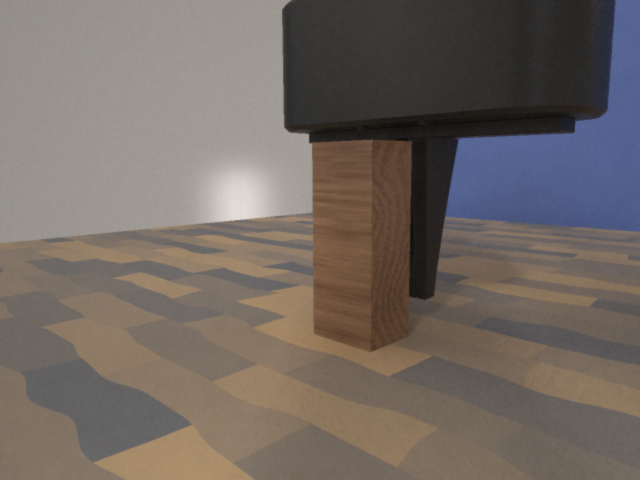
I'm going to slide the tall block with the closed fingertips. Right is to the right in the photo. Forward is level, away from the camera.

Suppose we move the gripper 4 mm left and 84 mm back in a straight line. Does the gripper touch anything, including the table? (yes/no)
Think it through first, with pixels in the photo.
Path of the gripper's tip: (415, 296) to (450, 359)
Height above the table: 10 mm to 10 mm
After 22 mm, a finger hits the tall block at (386, 142).
Answer: yes
